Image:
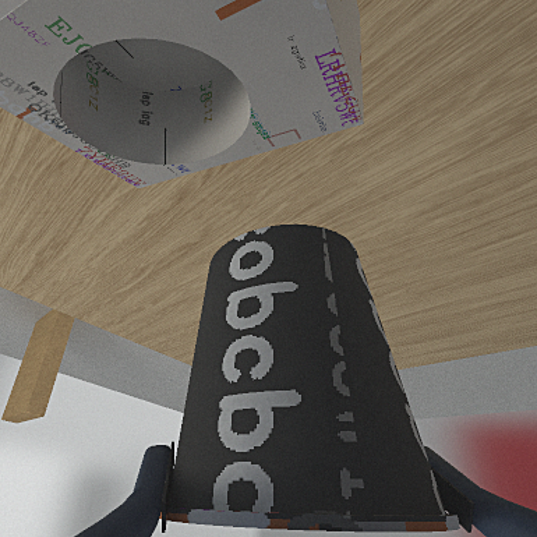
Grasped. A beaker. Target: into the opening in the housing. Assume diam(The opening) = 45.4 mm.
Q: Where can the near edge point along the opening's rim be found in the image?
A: (134, 38)

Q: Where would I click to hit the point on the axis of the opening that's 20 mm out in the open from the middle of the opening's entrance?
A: (153, 197)

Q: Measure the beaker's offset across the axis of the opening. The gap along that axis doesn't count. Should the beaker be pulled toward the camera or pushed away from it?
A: pulled

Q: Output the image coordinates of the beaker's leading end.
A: (280, 270)

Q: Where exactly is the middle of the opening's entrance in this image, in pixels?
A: (154, 116)

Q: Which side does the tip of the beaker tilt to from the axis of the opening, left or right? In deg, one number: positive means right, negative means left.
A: 0

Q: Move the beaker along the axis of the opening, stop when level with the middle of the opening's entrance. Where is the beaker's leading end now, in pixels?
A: (279, 142)

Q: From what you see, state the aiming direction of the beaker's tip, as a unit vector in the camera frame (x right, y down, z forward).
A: [0.02, -0.92, 0.40]

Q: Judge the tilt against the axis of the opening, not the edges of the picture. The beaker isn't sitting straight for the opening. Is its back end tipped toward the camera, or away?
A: Toward

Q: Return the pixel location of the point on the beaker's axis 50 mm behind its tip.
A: (294, 478)

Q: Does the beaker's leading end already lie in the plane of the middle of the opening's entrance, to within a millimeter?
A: no

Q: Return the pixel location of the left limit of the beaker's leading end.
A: (209, 270)
